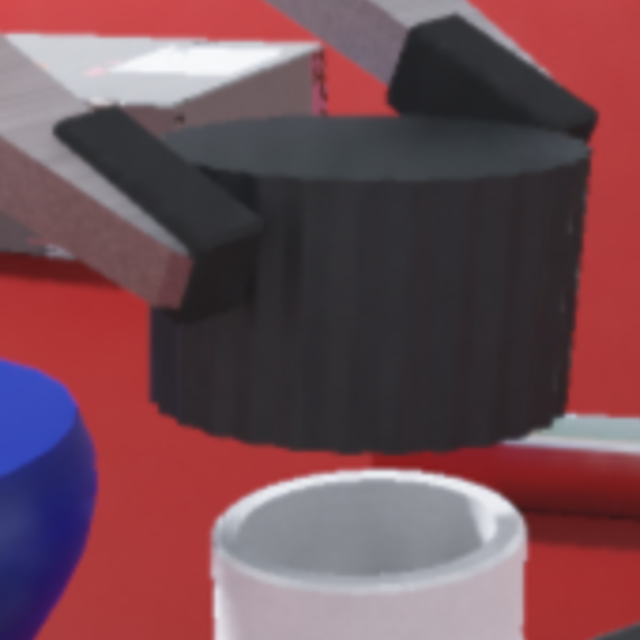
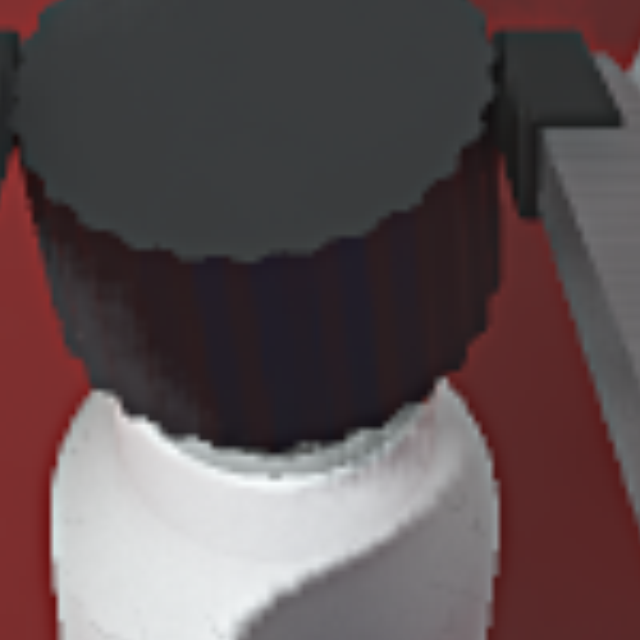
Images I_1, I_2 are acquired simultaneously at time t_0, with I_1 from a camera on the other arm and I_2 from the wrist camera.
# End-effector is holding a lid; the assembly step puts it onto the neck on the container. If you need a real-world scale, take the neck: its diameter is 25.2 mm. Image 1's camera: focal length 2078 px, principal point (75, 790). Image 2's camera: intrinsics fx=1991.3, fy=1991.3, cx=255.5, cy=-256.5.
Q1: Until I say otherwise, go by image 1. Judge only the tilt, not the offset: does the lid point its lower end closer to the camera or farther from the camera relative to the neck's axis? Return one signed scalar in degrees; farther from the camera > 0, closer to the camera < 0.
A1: -4
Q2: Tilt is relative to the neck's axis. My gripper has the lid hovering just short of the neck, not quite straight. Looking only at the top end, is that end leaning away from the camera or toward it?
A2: Away from the camera.
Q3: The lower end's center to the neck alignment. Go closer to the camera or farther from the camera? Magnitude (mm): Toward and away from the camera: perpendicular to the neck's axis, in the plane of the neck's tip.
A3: closer, 0.7 mm
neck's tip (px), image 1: (366, 524)
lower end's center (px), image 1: (355, 396)
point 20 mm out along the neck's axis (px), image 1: (364, 280)
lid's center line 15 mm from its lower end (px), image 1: (365, 201)
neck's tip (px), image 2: (275, 338)
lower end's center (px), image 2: (275, 257)
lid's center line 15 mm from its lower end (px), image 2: (256, 112)
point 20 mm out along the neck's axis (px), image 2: (277, 157)
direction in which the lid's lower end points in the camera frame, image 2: [0.09, 0.81, 0.58]
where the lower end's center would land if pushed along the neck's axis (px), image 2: (275, 350)
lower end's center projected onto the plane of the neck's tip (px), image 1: (357, 521)
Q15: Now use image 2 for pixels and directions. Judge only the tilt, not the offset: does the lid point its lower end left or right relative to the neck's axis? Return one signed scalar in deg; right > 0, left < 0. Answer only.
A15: 5
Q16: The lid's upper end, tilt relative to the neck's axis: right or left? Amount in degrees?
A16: left, 5°
